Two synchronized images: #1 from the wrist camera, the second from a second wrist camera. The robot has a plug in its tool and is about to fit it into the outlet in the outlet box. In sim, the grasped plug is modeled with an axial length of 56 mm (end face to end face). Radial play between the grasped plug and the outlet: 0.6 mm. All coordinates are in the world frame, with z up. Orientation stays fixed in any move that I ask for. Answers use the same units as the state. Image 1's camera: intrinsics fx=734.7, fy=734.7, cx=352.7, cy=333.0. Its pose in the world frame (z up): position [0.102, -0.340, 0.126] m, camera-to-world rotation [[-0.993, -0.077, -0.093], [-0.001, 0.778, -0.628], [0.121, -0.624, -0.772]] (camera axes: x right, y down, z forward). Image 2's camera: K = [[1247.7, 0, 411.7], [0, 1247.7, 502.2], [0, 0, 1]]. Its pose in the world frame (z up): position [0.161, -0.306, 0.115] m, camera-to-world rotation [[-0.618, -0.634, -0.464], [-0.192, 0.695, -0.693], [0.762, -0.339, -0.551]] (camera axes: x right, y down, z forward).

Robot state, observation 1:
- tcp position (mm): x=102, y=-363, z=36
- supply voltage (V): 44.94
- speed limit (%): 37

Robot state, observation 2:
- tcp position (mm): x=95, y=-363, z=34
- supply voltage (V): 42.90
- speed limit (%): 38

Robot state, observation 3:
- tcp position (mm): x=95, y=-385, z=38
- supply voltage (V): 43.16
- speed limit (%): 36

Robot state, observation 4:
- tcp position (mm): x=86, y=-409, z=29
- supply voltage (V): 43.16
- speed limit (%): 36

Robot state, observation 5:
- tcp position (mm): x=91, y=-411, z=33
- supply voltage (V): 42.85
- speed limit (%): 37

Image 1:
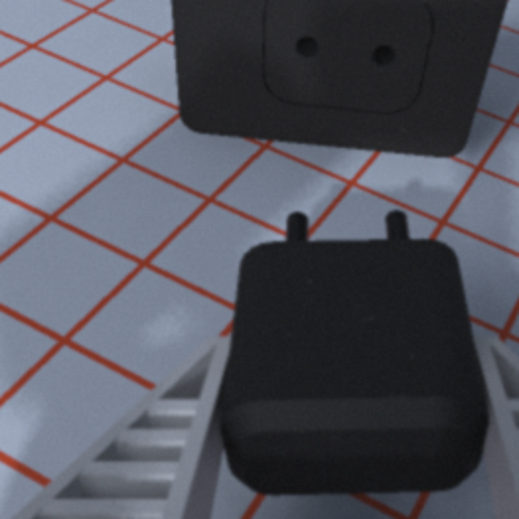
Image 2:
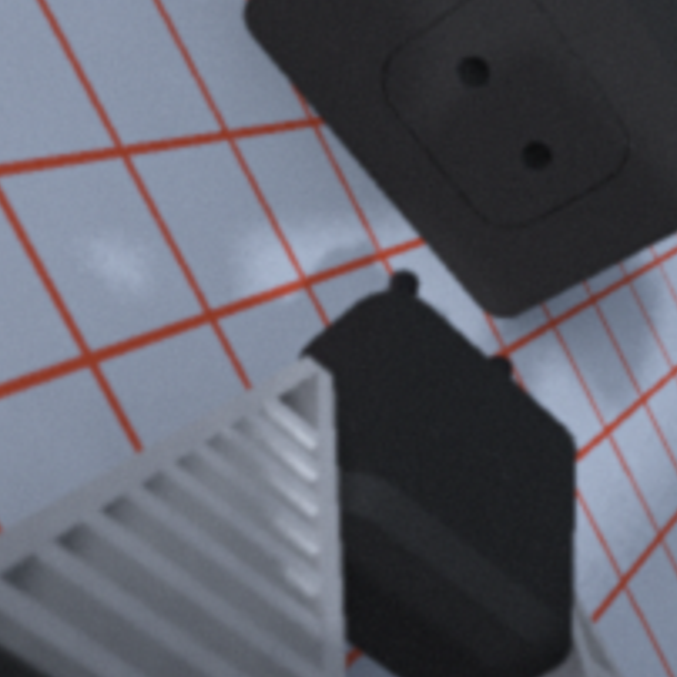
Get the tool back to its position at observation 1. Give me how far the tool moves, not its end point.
x=11, y=48, z=3
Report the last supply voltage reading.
42.85 V
